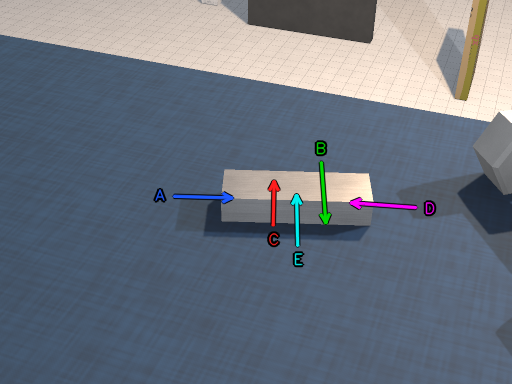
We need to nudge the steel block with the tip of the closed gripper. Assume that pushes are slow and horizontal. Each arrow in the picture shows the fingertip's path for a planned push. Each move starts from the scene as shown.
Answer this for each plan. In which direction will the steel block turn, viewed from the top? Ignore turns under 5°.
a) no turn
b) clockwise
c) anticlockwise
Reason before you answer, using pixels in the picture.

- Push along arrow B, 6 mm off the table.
Center of mass: (296, 197)
Path: (321, 162) to (325, 222)
Looking along the push, its line passes 21 mm left of the center of mass.
Pushing on the left turns it clockwise.
Answer: b

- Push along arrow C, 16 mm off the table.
Center of mass: (296, 197)
Path: (273, 225) to (274, 181)
Looking along the push, its line passes 16 mm left of the center of mass.
Pushing on the left turns it clockwise.
Answer: b
